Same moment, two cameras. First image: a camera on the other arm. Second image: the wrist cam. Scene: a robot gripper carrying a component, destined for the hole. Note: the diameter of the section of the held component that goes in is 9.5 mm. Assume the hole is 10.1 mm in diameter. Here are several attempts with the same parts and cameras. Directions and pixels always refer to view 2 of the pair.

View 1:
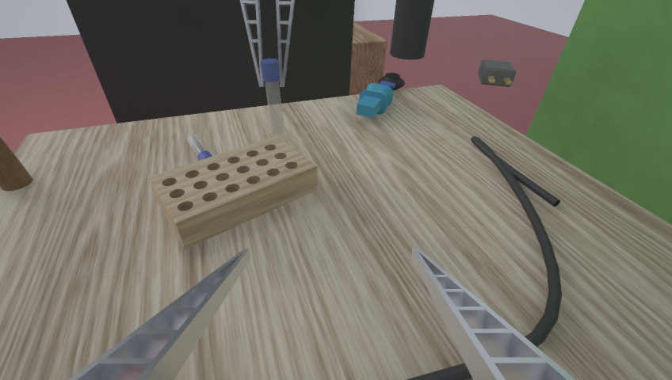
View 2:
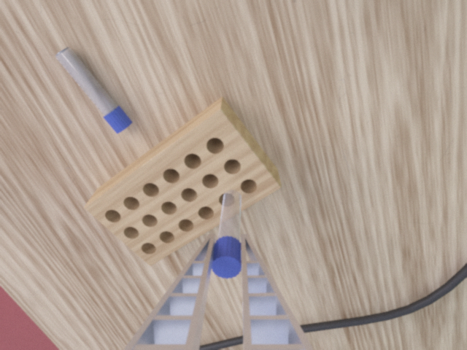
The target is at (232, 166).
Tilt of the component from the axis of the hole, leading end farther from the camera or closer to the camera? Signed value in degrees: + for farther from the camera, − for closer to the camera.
0.1
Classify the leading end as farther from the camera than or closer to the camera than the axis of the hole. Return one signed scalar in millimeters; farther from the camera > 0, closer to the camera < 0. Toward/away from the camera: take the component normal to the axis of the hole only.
4.9

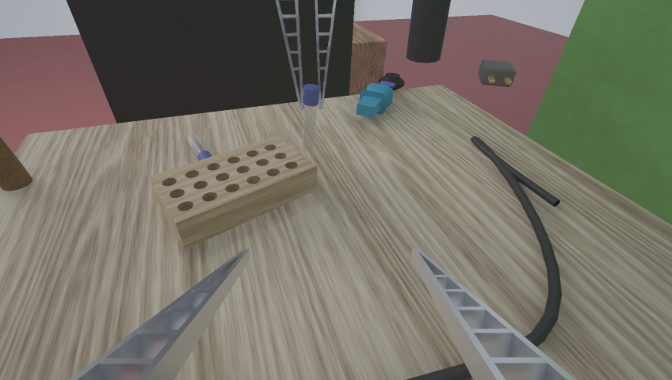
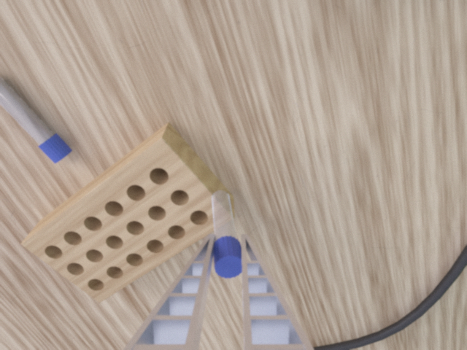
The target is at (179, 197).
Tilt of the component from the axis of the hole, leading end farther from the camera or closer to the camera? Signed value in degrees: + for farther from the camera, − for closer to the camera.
-0.1
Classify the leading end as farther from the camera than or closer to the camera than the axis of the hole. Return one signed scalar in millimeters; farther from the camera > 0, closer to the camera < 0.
-6.3

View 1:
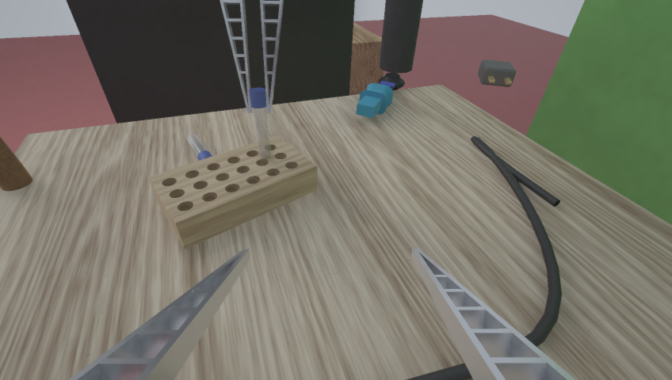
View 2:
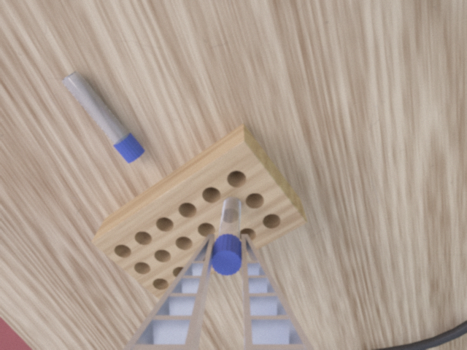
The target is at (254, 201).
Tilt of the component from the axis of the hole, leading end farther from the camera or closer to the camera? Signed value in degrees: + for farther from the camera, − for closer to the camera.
7.4
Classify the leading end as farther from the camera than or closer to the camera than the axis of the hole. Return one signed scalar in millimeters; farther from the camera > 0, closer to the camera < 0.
0.3
